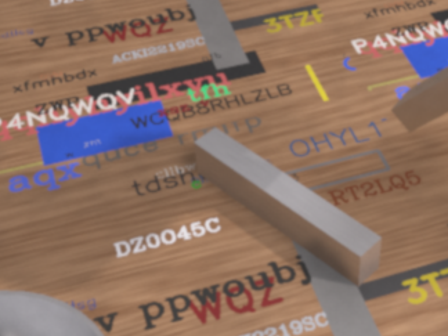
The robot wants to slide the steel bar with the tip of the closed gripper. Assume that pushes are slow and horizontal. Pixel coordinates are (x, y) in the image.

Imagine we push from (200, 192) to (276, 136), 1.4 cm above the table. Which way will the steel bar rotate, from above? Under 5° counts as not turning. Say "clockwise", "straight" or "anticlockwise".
clockwise
